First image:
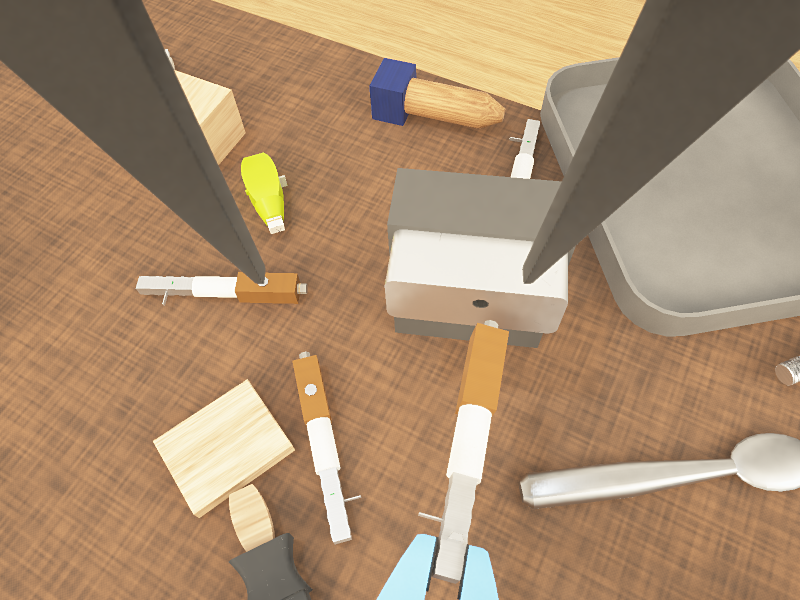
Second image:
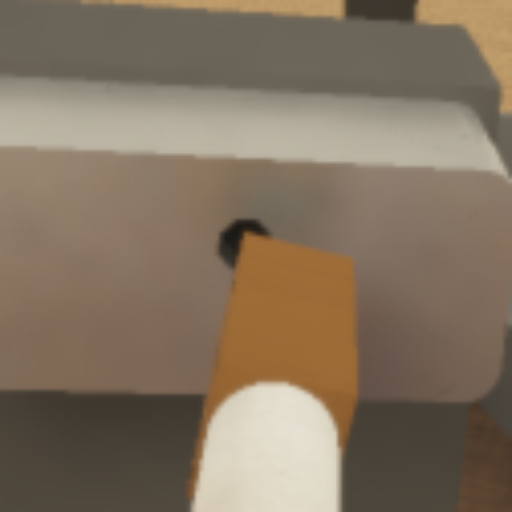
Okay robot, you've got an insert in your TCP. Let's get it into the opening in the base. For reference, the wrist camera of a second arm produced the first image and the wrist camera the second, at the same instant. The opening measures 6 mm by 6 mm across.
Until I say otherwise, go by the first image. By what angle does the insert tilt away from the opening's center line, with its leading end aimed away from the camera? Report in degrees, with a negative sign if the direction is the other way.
+4.6

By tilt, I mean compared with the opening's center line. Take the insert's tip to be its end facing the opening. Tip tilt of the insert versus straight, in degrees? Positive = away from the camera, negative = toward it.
+4.6°
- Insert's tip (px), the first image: x=491, y=324
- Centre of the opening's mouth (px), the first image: x=480, y=303
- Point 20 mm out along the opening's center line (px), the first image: x=476, y=347
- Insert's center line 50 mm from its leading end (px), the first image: x=470, y=438
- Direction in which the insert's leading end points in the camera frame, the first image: [0.23, -0.80, 0.55]
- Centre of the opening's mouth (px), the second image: x=244, y=245
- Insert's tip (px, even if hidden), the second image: x=287, y=281
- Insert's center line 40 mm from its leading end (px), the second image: x=271, y=449
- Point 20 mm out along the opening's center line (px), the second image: x=248, y=324
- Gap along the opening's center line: 9 mm
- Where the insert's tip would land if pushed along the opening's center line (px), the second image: x=284, y=248
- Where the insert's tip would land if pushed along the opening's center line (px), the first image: x=492, y=305

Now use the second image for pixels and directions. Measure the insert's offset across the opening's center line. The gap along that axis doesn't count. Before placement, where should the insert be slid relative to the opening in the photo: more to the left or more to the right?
It should be slid more to the left.

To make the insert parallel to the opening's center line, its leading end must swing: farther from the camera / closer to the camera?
Closer

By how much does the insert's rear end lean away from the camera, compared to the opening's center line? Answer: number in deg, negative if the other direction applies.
-5.1
